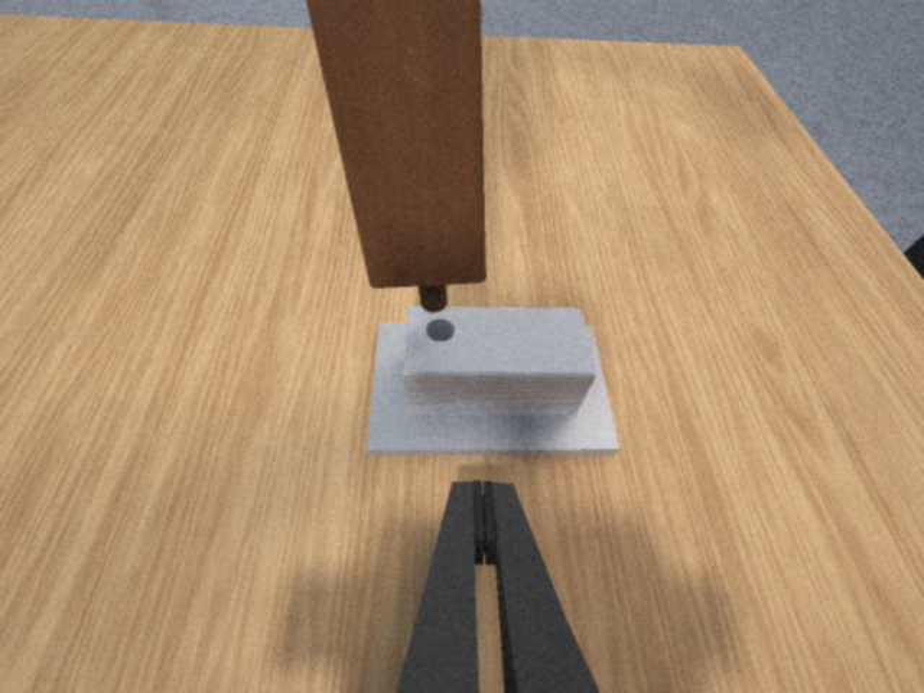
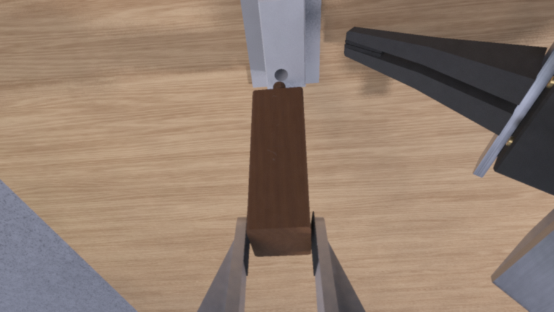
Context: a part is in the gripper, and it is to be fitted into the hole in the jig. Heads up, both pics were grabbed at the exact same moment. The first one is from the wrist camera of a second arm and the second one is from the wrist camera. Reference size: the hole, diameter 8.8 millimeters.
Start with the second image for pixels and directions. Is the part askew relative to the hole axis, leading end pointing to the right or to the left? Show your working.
Leading end at (279, 86)
50 mm back along its center line: (279, 144)
If it were straight, that would be at (282, 138)
The difference has a component of 2.7 px to the left
At about 1.97 px/mm, that's 2.7 / 1.97 = 1.4 mm
Its back end leans asin(1.4 / 50) = 2° that way, so its leading end points to the right
Answer: Right
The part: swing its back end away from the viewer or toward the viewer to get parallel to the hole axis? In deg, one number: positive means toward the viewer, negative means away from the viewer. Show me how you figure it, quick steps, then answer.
If it were straight, the part would be seen about 31° from end-on
It's seen about 35° from end-on
Its back end leans 35 - 31 = 4° away from the viewer, so its leading end points toward the viewer
Answer: 4
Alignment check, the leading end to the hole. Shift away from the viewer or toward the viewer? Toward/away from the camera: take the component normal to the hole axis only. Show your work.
The second image: leading end at (279, 86), hole at (281, 75)
The first image: leading end at (434, 303), hole at (440, 330)
Let g be the gap along the axis, d the offset away from the second image's camera, and s the offset to the right in the second image
s ≈ -1.7 mm
In the second image it looks 6.6 mm out along the axis: 0.48 g + 0.87 d + 0.01 s = 6.6
In the first image it looks 7.6 mm out along the axis: 0.61 g - 0.79 s = 7.6
Solving: g = 10.3 mm, d = 1.9 mm
Answer: Toward
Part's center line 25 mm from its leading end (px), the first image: (426, 234)
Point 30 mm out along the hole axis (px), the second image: (283, 101)
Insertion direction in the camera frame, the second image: [-0.02, -0.69, 0.72]
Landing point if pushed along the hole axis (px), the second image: (278, 77)
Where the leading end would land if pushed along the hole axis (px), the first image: (434, 325)
